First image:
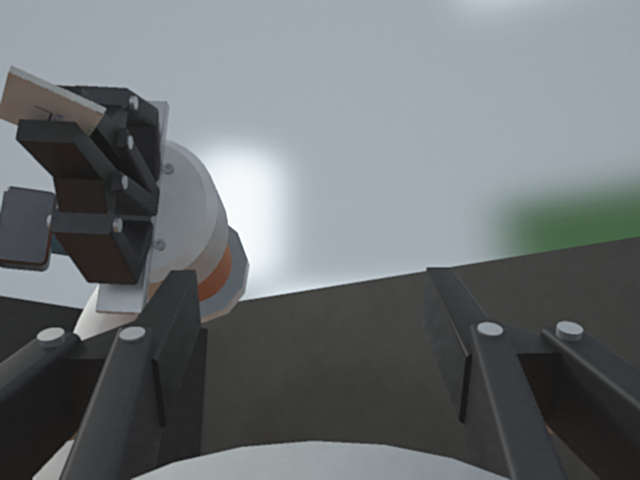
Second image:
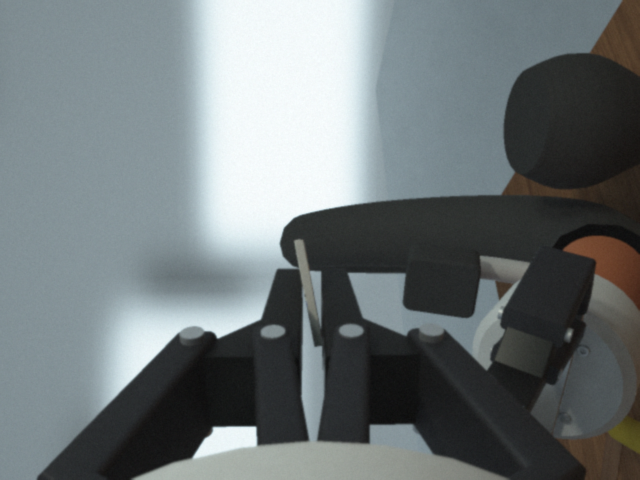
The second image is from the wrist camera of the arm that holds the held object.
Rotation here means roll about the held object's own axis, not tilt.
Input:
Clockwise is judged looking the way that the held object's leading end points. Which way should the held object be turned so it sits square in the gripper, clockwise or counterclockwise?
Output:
Clockwise

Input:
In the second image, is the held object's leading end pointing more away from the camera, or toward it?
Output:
Away

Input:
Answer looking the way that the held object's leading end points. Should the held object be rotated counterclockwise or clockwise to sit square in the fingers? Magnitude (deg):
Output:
Clockwise, 10°

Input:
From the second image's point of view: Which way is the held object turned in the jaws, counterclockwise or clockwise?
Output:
Counterclockwise

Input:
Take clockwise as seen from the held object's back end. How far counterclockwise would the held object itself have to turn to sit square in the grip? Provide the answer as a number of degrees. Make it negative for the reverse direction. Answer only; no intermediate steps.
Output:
-10
